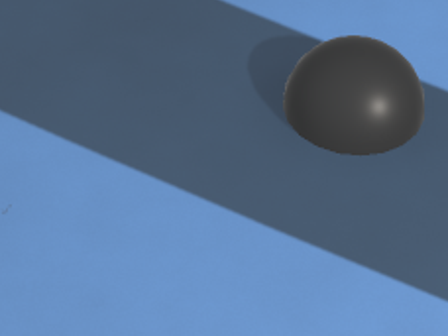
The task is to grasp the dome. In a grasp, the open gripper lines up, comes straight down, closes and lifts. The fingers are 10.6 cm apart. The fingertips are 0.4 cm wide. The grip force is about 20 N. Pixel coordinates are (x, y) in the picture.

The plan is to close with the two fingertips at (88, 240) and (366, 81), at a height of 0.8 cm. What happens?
A finger hits the dome on the way in.
